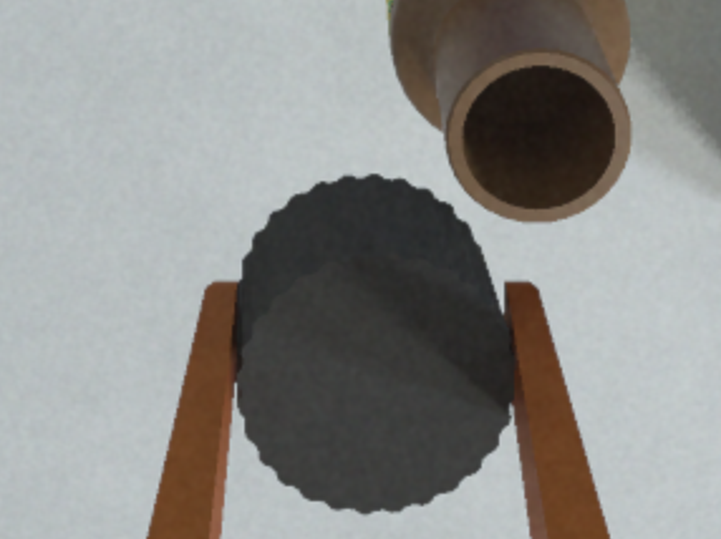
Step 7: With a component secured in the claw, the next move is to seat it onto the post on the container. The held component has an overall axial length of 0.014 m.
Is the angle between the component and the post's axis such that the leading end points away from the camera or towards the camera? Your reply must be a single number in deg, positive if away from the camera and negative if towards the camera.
1
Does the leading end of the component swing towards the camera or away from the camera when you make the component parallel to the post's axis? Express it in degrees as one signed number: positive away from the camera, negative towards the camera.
-1
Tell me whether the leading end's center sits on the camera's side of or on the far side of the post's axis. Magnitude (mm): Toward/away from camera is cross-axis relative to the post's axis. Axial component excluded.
9.6 mm to the far side
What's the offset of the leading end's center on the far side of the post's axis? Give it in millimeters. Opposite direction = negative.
9.6
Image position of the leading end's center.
[363, 293]
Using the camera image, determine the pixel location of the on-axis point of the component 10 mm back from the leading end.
[373, 358]
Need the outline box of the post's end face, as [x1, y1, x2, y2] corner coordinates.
[445, 49, 632, 224]
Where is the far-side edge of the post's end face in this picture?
[549, 224]
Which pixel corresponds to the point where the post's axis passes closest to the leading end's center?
[542, 151]
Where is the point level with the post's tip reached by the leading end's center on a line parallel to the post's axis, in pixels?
[363, 277]
